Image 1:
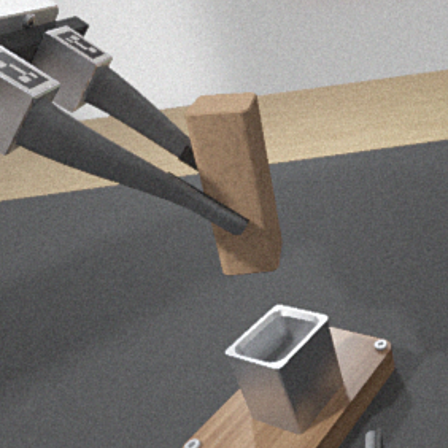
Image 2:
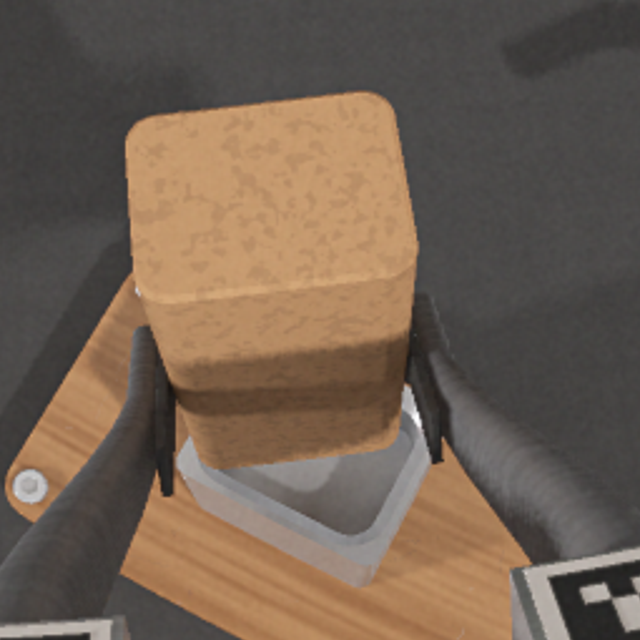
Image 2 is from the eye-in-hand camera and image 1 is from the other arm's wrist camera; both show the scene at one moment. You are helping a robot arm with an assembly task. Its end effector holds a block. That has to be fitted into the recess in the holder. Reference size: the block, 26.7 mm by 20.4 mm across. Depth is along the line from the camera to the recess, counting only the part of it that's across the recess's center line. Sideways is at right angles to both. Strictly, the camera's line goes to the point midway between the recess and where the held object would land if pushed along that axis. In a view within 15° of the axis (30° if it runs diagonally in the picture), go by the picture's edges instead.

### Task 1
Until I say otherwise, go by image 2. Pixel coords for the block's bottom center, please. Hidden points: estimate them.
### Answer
(291, 389)

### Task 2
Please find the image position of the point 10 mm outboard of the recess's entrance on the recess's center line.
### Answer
(313, 427)

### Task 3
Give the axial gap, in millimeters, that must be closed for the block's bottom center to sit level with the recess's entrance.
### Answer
37 mm

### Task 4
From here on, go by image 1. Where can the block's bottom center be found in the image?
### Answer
(254, 257)

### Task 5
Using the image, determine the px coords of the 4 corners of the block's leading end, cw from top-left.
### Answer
(233, 244), (281, 240), (277, 271), (224, 276)

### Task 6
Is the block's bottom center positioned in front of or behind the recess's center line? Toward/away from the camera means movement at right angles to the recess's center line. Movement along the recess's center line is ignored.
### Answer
behind

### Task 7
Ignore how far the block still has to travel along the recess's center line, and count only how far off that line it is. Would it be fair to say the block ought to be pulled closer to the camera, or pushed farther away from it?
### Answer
pulled

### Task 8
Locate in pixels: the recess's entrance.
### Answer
(277, 334)

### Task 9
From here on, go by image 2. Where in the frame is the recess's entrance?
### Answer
(314, 440)

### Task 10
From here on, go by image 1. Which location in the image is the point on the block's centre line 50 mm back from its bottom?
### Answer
(227, 128)

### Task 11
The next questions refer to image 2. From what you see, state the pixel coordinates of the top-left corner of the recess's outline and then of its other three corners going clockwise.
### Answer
(267, 339), (428, 418), (362, 543), (199, 459)

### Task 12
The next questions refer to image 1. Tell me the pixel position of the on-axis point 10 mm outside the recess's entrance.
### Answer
(271, 315)

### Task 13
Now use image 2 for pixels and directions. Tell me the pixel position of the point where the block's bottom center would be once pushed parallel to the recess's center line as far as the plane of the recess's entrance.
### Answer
(296, 442)

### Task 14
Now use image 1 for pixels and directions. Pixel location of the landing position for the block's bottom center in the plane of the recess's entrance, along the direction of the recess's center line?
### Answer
(278, 330)

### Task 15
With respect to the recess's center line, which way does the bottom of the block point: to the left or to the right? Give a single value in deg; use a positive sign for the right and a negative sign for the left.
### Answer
-5

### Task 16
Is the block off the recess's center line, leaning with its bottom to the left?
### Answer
yes

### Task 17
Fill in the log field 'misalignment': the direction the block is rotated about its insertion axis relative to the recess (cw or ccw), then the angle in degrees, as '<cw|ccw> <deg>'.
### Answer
ccw 35

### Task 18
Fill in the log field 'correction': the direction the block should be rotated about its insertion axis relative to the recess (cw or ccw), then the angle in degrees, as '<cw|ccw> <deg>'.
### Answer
cw 35

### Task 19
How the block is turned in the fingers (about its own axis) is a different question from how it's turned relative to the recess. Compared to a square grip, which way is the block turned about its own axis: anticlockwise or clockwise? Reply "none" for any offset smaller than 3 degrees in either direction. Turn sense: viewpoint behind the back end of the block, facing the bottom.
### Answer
none

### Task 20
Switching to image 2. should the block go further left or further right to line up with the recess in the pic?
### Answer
further right

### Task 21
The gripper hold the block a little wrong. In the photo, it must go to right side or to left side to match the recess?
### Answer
Right side

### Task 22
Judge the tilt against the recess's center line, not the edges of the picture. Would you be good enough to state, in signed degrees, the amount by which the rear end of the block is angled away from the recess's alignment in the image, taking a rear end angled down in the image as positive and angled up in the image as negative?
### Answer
-5°

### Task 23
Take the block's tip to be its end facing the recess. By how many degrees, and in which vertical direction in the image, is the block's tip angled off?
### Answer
5° down
